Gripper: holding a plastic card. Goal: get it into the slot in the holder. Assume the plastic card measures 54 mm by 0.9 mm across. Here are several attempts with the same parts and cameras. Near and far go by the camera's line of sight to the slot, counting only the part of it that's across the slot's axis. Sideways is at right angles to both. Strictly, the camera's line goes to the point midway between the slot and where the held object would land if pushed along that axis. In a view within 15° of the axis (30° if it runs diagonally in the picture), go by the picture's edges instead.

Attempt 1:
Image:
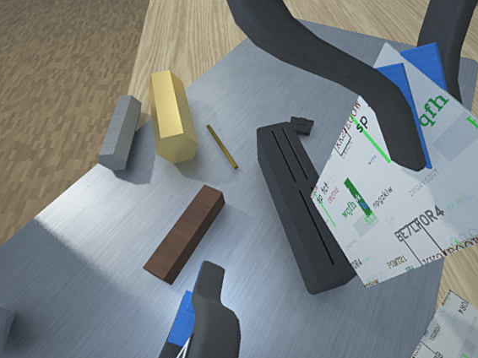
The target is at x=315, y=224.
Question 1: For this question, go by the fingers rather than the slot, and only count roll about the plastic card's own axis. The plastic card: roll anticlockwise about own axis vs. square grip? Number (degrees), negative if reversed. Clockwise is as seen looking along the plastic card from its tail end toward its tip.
-2

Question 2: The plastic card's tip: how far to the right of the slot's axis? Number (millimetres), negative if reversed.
13.6

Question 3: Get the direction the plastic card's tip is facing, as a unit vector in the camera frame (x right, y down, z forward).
[-0.07, 0.51, 0.86]

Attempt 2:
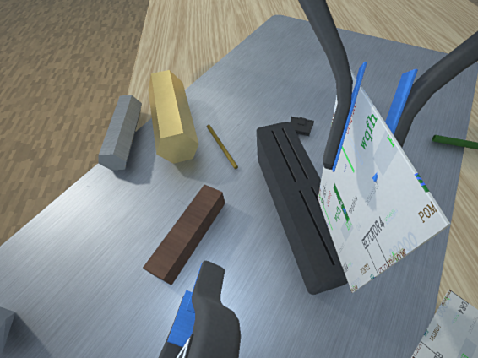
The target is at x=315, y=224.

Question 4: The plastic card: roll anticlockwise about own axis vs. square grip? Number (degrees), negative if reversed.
29

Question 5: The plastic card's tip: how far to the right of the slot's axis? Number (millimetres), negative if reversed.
13.4

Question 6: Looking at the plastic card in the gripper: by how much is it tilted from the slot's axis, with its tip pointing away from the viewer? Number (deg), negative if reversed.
5

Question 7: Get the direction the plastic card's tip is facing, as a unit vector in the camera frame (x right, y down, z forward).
[0.11, 0.50, 0.86]

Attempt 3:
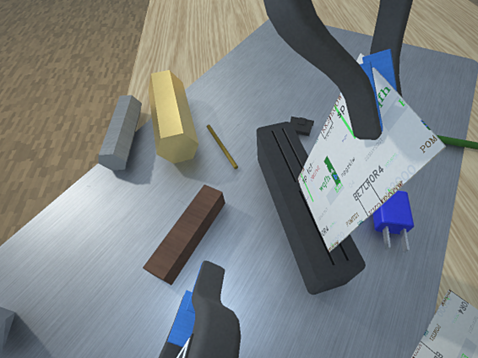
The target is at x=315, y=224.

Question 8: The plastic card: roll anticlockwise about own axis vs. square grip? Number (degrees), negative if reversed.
-26

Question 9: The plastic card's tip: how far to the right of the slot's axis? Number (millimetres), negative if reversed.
-4.4

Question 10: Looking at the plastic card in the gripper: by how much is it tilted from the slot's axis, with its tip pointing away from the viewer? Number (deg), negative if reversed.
-7

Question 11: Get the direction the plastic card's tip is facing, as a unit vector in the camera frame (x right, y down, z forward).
[-0.18, 0.56, 0.81]
